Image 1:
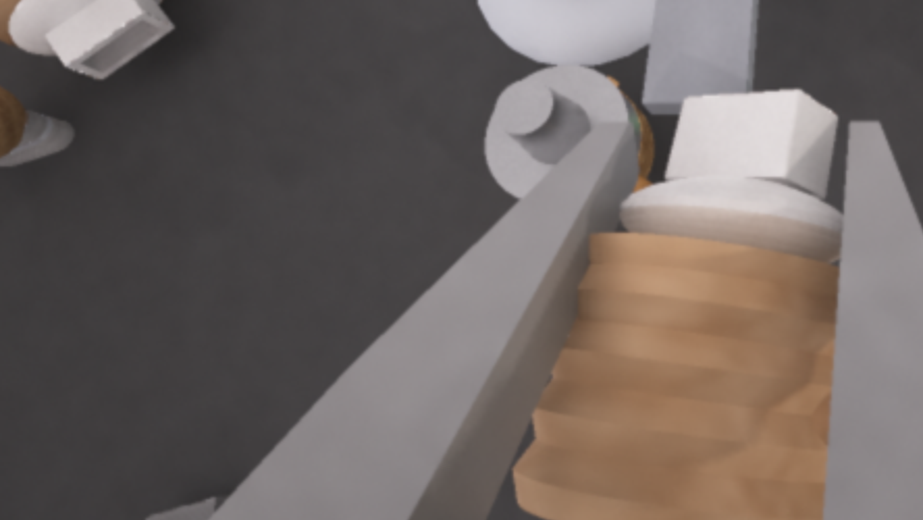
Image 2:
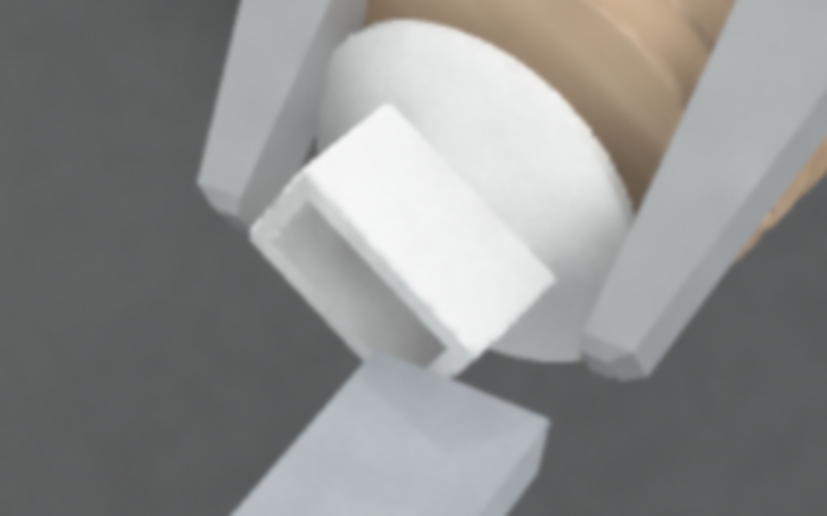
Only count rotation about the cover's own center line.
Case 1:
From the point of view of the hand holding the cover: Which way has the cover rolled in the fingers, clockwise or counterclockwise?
counterclockwise
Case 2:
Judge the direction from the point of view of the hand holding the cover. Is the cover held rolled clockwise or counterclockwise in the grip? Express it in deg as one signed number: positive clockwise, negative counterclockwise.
-28
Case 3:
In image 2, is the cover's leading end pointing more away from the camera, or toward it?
toward
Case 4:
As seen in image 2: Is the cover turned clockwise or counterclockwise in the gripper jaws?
clockwise
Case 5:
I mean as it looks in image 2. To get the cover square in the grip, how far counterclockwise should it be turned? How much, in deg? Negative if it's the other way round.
28
